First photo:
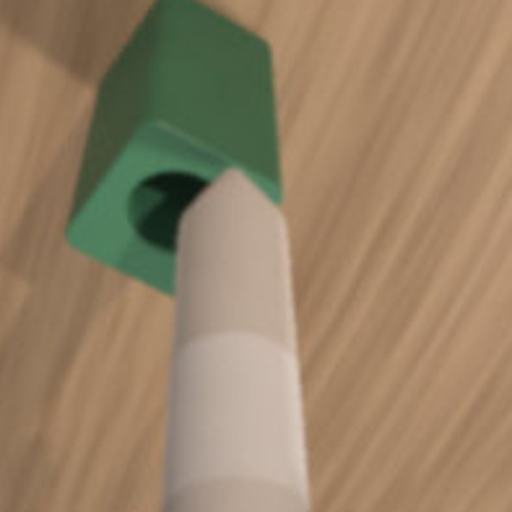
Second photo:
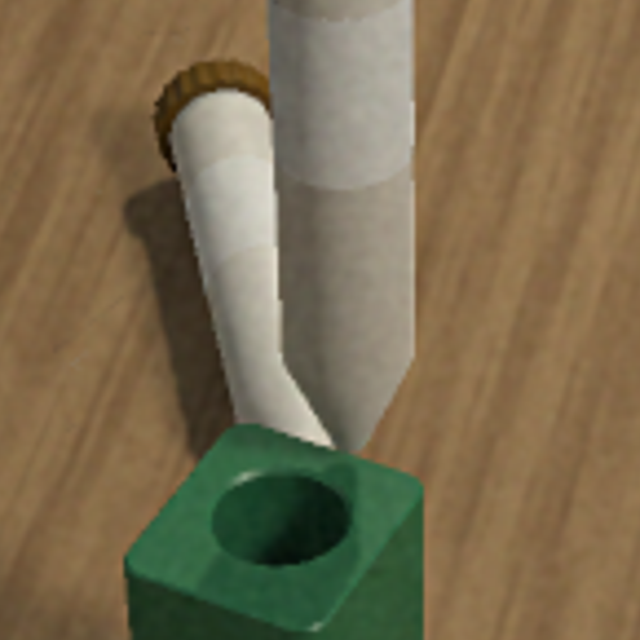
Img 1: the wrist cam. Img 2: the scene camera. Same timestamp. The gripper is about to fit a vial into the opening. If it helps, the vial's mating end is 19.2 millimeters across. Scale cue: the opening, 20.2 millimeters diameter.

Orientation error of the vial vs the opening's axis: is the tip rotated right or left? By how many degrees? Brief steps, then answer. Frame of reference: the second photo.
Tip at (349, 442)
50 mm back along its center line: (343, 164)
If it were straight, that would be at (343, 164)
The difference has a component of 0.0 px right
At about 7.3 px/mm, that's 0.0 / 7.3 = 0.0 mm
Its rear end leans asin(0.0 / 50) = 0° that way
Answer: 0 degrees

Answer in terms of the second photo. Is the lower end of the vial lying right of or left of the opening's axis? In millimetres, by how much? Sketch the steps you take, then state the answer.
Tip at (349, 442), opening at (279, 515)
Gap along the axis ≈ 3.2 mm
Pushed straight in, it lands at (350, 459)
Its miss has a component of 72.8 px right
Scale that way ≈ 6.78 px/mm
Offset = 72.8 / 6.78 = 10.7 mm
Answer: right, 10.7 mm

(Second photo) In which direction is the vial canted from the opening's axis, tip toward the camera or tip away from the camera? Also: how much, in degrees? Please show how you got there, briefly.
Tip at (349, 442)
50 mm back along its center line: (343, 164)
If it were straight, that would be at (343, 164)
The difference has a component of 0.0 px away from the camera
At about 4.43 px/mm, that's 0.0 / 4.43 = 0.0 mm
Its rear end leans asin(0.0 / 50) = 0° that way
Answer: 0 degrees

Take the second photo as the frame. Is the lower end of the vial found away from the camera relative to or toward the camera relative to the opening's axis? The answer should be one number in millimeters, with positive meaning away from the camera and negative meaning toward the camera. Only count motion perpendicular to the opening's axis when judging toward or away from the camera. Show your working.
The second photo: tip at (349, 442), opening at (279, 515)
The first photo: tip at (232, 178), opening at (175, 214)
Let g be the gap along the axis, d the offset away from the second photo's camera, and s the offset to the right in the second photo
s ≈ 10.7 mm
In the second photo it looks 10.2 mm out along the axis: 0.74 g + 0.67 d - 0.01 s = 10.2
In the first photo it looks -7.7 mm out along the axis: 0.6 g - 0.8 d - 0.02 s = -7.7
Solving: g = 3.2 mm, d = 11.8 mm
Answer: 11.8
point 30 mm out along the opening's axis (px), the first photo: (168, 314)
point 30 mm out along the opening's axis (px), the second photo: (272, 355)
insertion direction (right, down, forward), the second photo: [0.05, 0.66, 0.75]
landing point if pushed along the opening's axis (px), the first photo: (232, 169)

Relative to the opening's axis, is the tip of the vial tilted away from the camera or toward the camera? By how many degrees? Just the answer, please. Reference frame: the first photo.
0 degrees

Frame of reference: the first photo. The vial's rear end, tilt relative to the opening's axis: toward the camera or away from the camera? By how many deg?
0 degrees

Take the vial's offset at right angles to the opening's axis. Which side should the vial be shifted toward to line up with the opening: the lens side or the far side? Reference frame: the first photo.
the far side

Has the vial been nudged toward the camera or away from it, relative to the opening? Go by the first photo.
Toward it
